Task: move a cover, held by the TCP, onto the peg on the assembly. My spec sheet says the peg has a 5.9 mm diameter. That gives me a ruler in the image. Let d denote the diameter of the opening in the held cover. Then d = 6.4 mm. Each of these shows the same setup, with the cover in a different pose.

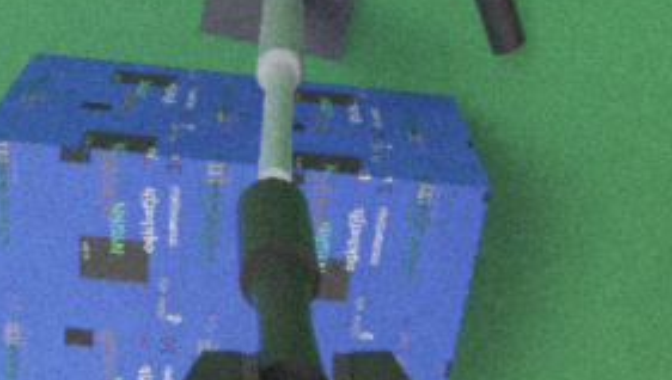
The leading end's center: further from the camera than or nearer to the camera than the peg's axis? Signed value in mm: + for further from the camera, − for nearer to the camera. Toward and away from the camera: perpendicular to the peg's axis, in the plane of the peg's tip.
-4
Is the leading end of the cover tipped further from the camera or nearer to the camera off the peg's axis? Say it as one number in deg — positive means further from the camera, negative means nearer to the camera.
0
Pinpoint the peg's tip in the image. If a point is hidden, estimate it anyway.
(274, 184)

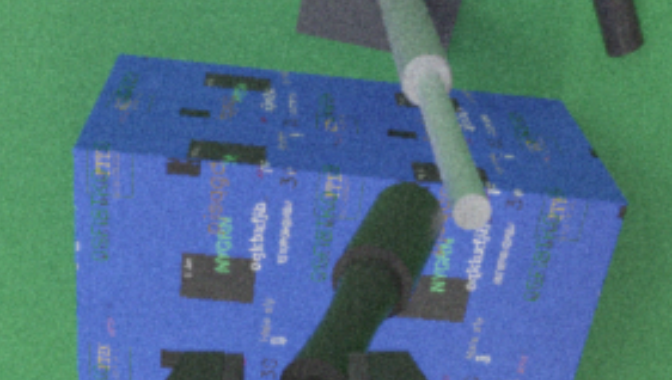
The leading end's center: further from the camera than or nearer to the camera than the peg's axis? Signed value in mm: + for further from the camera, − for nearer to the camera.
-3
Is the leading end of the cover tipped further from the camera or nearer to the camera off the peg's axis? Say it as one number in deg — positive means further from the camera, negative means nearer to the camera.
+6
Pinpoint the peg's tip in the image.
(471, 212)

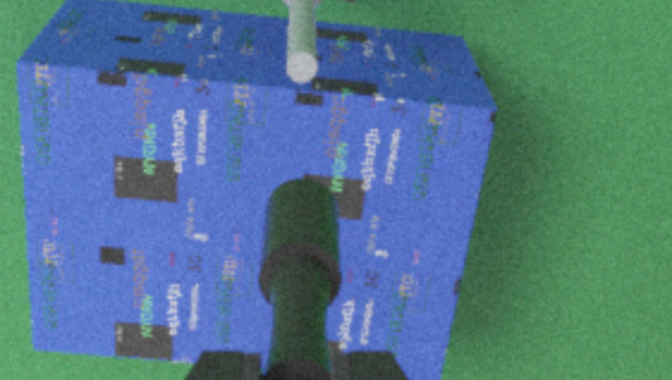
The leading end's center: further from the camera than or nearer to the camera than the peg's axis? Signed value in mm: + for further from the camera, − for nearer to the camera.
+7
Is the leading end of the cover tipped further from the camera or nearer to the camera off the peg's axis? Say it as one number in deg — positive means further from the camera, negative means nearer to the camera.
0
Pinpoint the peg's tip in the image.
(301, 67)

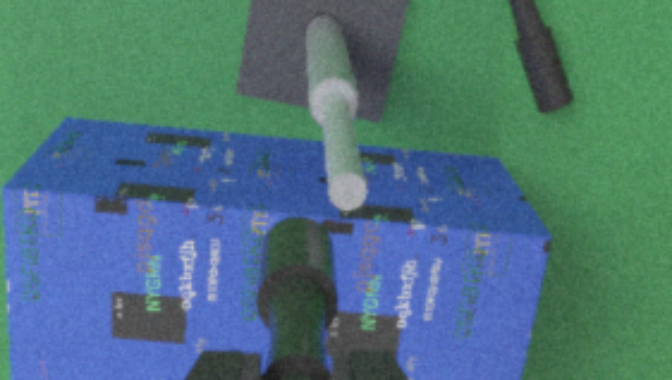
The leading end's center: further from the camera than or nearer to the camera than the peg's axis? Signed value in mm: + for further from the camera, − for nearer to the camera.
+8
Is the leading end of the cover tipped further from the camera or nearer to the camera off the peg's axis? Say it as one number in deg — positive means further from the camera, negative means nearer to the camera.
+1
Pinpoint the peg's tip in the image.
(347, 191)

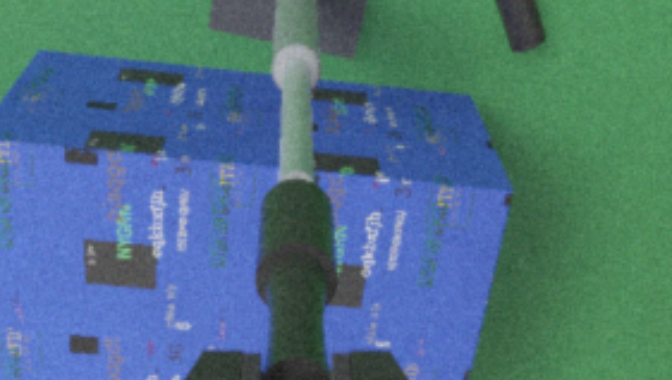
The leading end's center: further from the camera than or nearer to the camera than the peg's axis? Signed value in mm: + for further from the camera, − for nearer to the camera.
0
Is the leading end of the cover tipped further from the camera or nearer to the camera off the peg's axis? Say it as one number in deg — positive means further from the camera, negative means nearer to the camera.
0
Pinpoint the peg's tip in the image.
(296, 188)

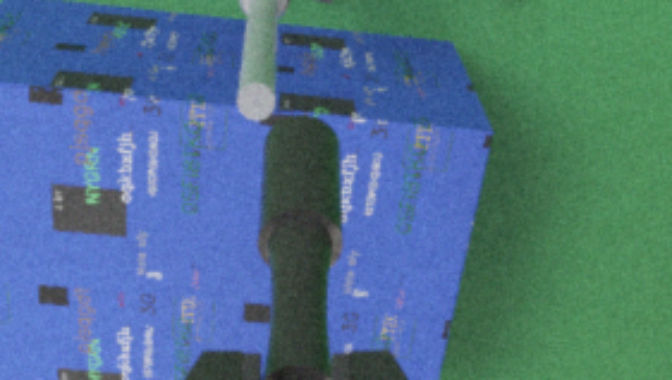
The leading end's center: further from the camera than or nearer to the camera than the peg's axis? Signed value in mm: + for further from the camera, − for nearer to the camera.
+3
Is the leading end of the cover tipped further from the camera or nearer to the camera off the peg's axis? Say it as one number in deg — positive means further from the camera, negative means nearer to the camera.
-12
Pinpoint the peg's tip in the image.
(256, 101)

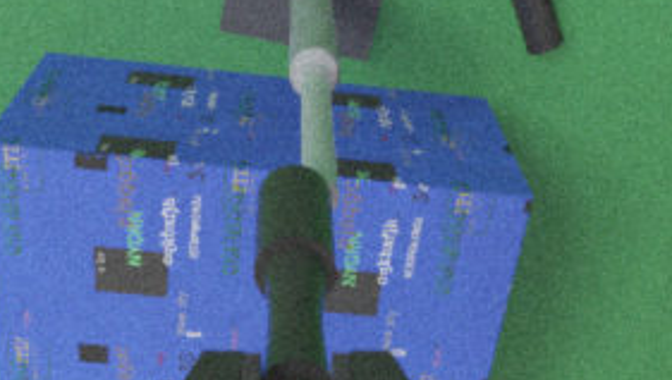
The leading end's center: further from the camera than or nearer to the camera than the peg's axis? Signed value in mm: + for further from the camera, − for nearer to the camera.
-1
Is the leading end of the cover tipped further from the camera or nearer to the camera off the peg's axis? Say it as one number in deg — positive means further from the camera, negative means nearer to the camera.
-3
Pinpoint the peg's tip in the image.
(320, 197)

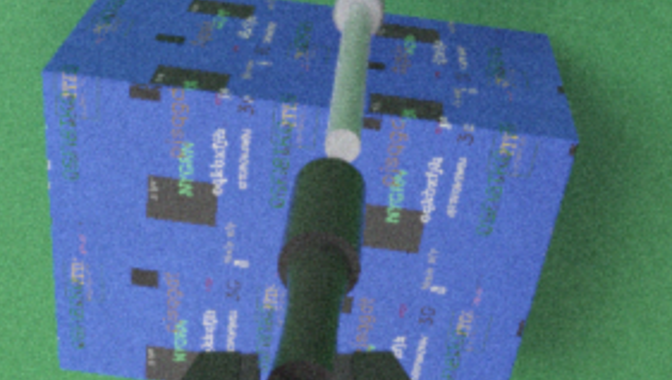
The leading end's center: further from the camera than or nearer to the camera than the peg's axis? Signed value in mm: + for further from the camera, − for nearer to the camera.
0
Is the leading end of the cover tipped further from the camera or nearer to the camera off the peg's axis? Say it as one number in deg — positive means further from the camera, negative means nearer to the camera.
0
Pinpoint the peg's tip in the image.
(342, 146)
